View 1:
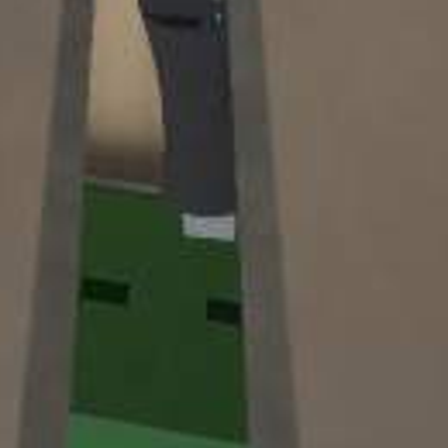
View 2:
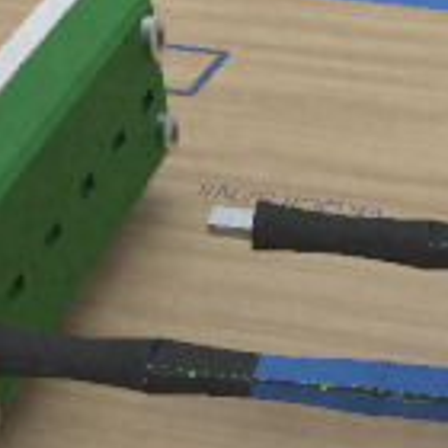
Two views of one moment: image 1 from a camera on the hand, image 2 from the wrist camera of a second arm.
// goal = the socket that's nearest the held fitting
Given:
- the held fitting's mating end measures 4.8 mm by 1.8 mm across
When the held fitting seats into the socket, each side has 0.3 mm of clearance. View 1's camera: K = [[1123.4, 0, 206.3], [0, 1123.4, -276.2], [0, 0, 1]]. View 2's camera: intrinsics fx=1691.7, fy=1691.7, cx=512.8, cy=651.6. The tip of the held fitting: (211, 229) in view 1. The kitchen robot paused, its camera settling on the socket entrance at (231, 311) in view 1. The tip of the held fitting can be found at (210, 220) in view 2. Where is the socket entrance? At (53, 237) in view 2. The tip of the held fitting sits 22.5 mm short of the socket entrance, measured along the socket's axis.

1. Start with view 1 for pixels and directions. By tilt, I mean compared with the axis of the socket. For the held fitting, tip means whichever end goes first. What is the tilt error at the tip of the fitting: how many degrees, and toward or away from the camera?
5° toward the camera

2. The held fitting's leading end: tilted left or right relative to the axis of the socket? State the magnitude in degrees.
right, 5 degrees

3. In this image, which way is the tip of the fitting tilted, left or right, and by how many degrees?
Right, 5 degrees

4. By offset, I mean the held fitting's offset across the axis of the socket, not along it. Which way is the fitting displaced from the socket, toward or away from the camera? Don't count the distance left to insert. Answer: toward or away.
toward

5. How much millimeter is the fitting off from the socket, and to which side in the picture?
2.7 mm to the left

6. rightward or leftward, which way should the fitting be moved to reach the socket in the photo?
rightward
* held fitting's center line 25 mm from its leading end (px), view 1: (195, 47)
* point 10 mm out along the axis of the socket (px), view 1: (235, 265)
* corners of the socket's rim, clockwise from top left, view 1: (208, 296), (257, 304), (254, 327), (205, 318)
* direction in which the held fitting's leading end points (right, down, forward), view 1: [0.06, 0.85, 0.52]
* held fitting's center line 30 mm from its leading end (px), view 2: (425, 244)
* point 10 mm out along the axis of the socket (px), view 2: (121, 243)
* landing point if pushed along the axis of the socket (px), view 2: (55, 206)
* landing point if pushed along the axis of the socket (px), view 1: (205, 339)

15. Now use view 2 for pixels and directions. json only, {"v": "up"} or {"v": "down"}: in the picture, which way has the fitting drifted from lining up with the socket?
{"v": "up"}

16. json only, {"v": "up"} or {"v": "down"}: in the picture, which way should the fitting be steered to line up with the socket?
{"v": "down"}
